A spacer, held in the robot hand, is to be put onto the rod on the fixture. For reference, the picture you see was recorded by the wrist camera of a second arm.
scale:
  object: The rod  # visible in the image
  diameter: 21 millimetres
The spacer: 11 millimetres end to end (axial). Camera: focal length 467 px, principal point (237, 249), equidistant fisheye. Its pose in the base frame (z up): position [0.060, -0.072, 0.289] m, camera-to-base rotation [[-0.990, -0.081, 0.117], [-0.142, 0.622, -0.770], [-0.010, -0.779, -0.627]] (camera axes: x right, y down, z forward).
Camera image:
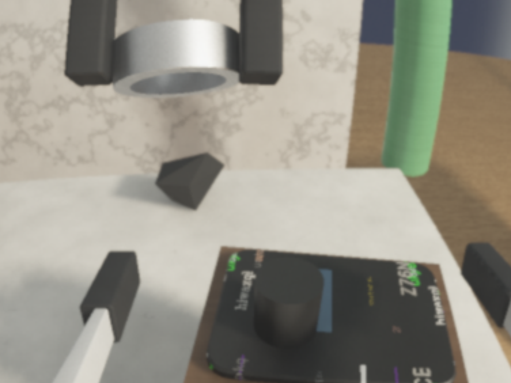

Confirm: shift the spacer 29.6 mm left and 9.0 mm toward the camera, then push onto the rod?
No. That move goes the wrong way. Tilt the spacer's rear end 4° right and 31° toward the camera, pivoting on its lower end. Shift the spacer 29.6 mm right and 9.0 mm toward the camera. Then push it straight on.
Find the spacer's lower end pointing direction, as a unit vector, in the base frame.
[-0.14, 0.49, -0.86]
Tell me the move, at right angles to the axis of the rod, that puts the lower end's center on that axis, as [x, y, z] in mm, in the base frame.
[-30.6, 4.7, 0.0]
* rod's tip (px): (289, 279)
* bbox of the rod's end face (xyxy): [254, 257, 323, 304]
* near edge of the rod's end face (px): (292, 304)
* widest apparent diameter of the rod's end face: 70 px
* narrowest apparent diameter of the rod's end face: 47 px
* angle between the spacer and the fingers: 6°
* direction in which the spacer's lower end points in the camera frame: [0.08, 0.99, 0.14]
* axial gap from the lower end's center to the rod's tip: 57.0 mm
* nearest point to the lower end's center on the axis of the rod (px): (302, 95)
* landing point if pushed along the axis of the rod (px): (192, 260)
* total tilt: 31°
